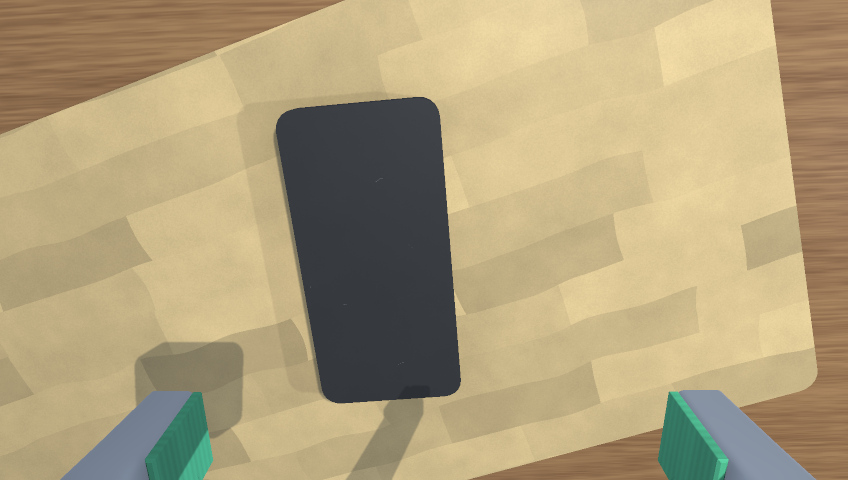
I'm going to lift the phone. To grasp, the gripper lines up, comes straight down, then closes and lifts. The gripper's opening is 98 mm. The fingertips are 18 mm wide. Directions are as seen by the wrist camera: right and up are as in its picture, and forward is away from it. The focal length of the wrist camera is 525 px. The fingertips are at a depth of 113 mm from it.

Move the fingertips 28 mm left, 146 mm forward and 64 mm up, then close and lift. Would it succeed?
Yes

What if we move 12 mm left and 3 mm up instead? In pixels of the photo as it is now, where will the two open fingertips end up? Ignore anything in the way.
(153, 411) and (606, 410)

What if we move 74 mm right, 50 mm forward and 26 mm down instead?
(510, 452) and (828, 452)

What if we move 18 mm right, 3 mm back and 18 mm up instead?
(290, 345) and (756, 344)

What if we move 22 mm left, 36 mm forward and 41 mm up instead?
(183, 238) and (528, 236)

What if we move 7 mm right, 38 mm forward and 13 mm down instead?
(286, 423) and (626, 423)
